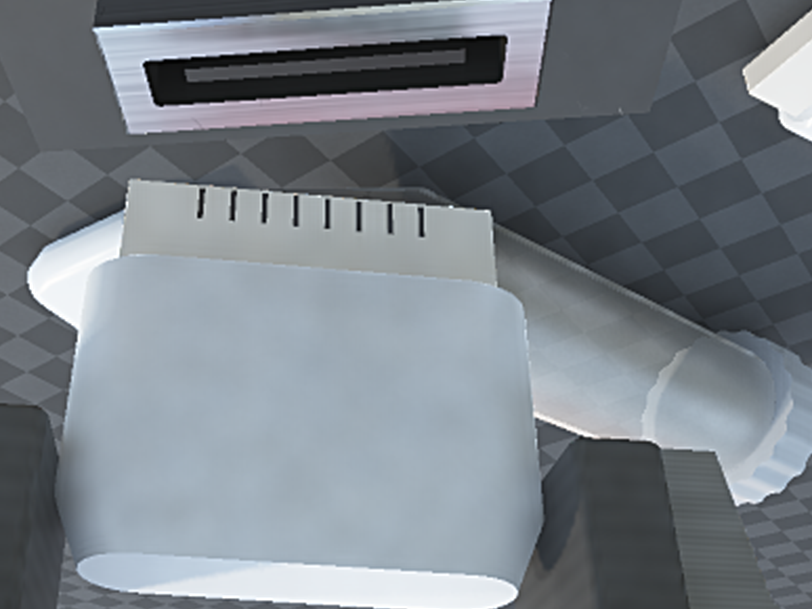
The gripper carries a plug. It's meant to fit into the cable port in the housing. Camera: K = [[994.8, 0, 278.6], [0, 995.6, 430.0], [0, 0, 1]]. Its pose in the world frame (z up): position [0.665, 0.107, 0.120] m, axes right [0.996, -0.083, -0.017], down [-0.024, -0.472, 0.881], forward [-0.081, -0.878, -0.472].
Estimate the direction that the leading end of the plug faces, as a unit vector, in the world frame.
[0.02, 0.00, -1.00]
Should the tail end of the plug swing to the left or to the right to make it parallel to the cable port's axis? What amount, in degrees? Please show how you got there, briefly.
Leading end at (309, 211)
30 mm back along its center line: (301, 506)
If it were straight, that would be at (308, 506)
The difference has a component of 7.1 px to the left
At about 12.63 px/mm, that's 7.1 / 12.63 = 0.6 mm
Its tail end leans asin(0.6 / 30) = 1° that way, so its leading end points to the right
Answer: 1° right
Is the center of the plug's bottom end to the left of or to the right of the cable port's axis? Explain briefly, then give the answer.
Leading end at (309, 211), cable port at (323, 72)
Gap along the axis ≈ 12.7 mm
Pushed straight in, it lands at (309, 112)
Its miss has a component of 13.9 px to the left
Scale that way ≈ 10.3 px/mm
Offset = 13.9 / 10.3 = 1.3 mm
Answer: Left
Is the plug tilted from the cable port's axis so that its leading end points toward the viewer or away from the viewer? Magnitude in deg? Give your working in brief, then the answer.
Leading end at (309, 211)
30 mm back along its center line: (301, 506)
If it were straight, that would be at (308, 506)
The difference has a component of 0.2 px away from the viewer
At about 5.12 px/mm, that's 0.2 / 5.12 = 0.0 mm
Its tail end leans asin(0.0 / 30) = 0° that way
Answer: 0°
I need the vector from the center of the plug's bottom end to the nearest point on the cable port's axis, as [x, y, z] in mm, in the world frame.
[1.6, 4.9, 0.0]
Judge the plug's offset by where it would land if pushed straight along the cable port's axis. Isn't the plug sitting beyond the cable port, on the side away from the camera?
Yes
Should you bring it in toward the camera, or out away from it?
In toward the camera
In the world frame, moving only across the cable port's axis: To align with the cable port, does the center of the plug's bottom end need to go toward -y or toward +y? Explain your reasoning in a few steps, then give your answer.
Move to the right ≈ 1.4 mm, along [1.00, -0.05, 0.00]
Move away from the viewer ≈ -5.0 mm, along [-0.05, -1.00, 0.00]
y: 1.4 × -0.05 + -5.0 × -1.0 = 4.9 mm
Answer: +y
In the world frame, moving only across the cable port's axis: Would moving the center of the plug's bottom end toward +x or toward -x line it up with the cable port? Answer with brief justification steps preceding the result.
Move to the right ≈ 1.4 mm, along [1.00, -0.05, 0.00]
Move away from the viewer ≈ -5.0 mm, along [-0.05, -1.00, 0.00]
x: 1.4 × 1.0 + -5.0 × -0.05 = 1.6 mm
Answer: +x
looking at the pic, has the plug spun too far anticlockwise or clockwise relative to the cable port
clockwise
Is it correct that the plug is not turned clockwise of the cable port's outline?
No
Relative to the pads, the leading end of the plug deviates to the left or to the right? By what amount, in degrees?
1° right
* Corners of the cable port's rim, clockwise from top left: (141, 60), (508, 33), (502, 83), (154, 107)
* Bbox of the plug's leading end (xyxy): [129, 177, 491, 243]
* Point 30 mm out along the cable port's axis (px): (325, 336)
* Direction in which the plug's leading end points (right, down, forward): [0.04, -0.88, 0.47]
